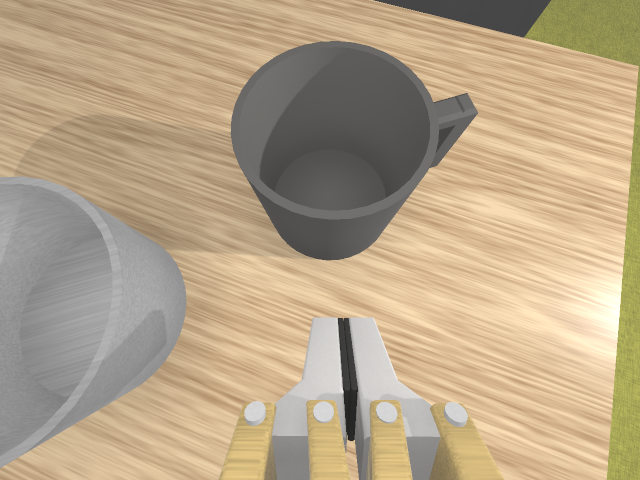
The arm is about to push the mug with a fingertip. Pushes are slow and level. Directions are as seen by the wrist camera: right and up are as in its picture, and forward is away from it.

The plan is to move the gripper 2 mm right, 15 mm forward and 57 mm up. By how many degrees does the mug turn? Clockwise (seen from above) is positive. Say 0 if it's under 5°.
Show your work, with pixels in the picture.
The push goes from [342, 341] to [345, 190].
In the picture, it goes mostly up.
The center of mass is at [340, 175]. Projected to the push's height, it's at [345, 132].
The push's line passes through the center of mass.
Pushing up, through the center of mass, slides it with almost no turn.
Answer: 0
